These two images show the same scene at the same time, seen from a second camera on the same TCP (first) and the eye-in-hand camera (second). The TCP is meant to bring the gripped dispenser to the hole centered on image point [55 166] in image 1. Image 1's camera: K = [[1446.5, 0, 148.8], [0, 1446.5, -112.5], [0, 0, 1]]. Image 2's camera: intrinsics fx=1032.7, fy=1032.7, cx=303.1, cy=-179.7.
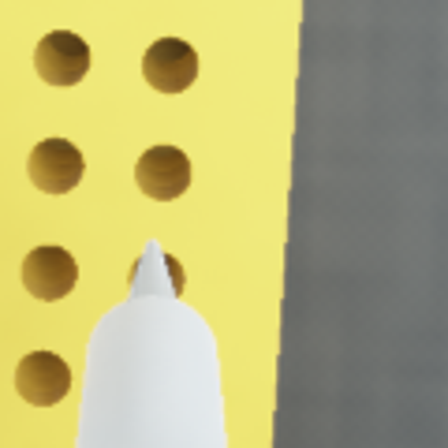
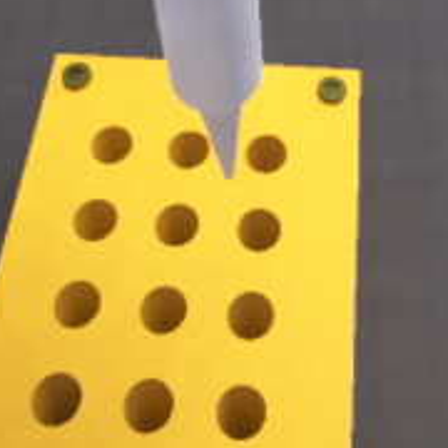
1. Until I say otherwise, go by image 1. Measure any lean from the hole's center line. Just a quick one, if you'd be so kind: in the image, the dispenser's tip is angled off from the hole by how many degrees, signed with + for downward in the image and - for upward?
-3°
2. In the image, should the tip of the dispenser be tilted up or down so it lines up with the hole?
down
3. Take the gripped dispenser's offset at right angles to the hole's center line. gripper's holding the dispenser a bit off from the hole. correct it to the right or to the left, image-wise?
to the left
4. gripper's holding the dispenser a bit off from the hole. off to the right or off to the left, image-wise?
to the right
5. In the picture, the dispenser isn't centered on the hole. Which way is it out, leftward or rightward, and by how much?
Rightward, 13 mm
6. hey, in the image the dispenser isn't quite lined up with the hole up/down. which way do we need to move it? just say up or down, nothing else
down
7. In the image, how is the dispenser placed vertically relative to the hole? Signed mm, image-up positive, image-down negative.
+2 mm
